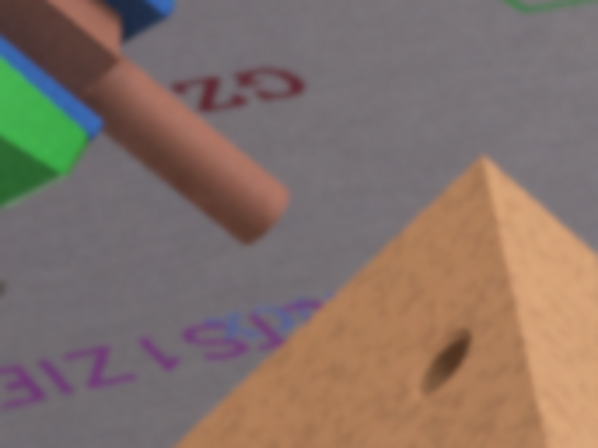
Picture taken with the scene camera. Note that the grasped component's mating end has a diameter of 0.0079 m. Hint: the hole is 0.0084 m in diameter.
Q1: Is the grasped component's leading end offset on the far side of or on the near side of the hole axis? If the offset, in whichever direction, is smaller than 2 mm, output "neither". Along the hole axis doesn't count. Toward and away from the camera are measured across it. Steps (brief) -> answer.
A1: Tip at [264, 216], hole at [440, 363]
Gap along the axis ≈ 27.6 mm
Pushed straight in, it lands at [440, 363]
Its miss has a component of 0.1 px to the near side
Scale that way ≈ 3.42 px/mm
Offset = 0.1 / 3.42 = 0.0 mm
Final answer: neither
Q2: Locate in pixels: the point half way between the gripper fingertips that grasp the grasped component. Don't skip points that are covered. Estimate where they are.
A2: [102, 90]
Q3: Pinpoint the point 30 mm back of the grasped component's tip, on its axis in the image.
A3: [59, 50]
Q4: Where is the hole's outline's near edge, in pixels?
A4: [451, 372]
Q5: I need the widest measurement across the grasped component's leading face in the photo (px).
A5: 71 px
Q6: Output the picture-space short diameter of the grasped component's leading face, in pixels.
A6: 25 px
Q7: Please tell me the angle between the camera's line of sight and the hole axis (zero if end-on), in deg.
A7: 67°
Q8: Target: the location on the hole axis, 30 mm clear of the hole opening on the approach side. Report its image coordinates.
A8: [249, 203]
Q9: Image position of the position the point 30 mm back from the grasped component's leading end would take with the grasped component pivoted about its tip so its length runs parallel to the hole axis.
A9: [59, 46]
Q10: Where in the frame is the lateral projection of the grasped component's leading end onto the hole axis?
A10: [264, 216]
